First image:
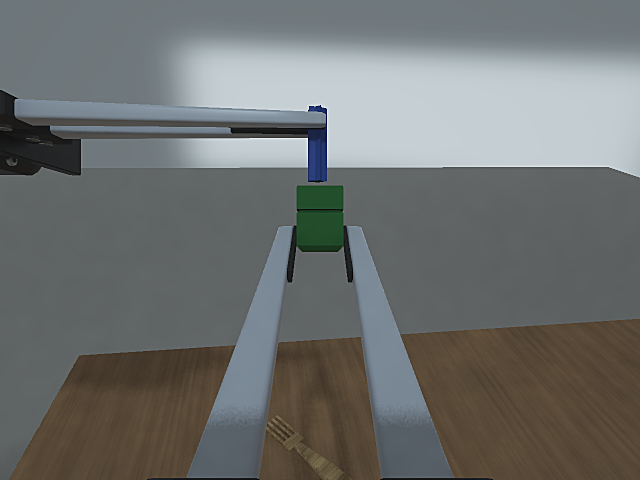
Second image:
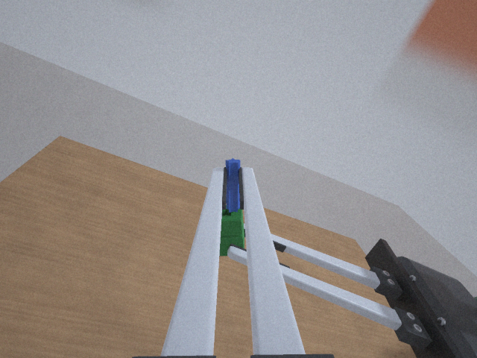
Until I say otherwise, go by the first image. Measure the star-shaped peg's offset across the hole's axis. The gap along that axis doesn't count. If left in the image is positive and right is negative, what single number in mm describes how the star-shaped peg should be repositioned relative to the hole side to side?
-1 mm
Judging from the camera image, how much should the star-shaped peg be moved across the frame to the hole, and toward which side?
1 mm toward the right
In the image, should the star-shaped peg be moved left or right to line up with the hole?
Right
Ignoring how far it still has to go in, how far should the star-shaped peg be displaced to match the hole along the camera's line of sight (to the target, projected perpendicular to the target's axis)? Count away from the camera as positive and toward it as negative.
+4 mm
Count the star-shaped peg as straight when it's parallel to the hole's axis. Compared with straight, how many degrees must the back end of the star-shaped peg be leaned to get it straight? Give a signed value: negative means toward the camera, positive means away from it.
+5°
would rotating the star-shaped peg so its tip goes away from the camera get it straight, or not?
no
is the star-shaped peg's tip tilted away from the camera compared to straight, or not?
yes
